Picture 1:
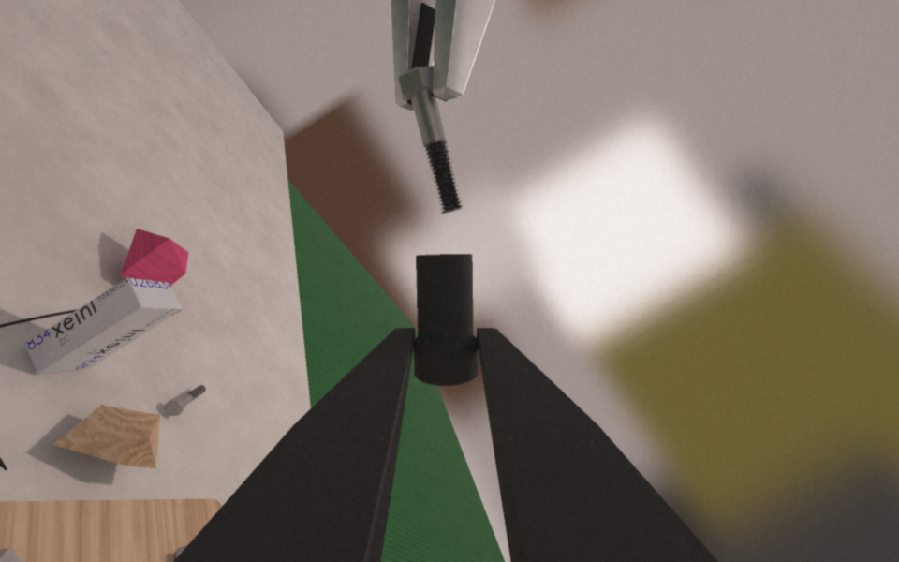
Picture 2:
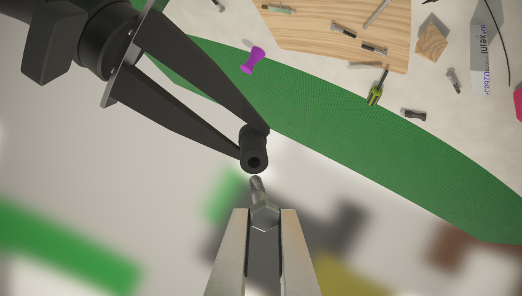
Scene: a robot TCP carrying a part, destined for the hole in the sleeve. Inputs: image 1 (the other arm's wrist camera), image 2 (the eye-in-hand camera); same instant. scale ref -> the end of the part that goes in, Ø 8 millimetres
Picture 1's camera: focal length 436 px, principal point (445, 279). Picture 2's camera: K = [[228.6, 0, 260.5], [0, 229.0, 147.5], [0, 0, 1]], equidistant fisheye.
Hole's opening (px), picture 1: (444, 254)
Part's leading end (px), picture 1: (452, 210)
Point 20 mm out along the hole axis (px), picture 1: (442, 193)
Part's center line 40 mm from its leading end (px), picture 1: (420, 85)
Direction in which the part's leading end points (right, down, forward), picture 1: [0.25, 0.95, 0.20]
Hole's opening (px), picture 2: (254, 162)
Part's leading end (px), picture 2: (255, 180)
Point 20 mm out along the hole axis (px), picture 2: (255, 181)
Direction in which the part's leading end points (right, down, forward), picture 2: [-0.12, -0.25, 0.96]
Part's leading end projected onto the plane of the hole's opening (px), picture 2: (254, 167)
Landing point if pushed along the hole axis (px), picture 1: (453, 254)

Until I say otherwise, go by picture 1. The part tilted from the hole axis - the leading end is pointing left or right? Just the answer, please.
Right

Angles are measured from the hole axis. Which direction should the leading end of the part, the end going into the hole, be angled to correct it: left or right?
left

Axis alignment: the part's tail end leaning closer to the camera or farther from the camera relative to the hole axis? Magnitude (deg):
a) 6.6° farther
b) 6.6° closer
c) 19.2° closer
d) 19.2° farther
b

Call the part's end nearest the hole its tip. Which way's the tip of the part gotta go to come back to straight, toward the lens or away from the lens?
Toward

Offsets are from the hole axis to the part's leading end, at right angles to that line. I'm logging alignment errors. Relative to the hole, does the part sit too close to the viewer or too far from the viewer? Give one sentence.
It sits too far from the viewer.

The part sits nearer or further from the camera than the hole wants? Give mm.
Further, 2 mm.

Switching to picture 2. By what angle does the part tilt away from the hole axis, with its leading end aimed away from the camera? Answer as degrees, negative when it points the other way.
14.7

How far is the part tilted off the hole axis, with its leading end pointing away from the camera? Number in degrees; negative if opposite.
14.7
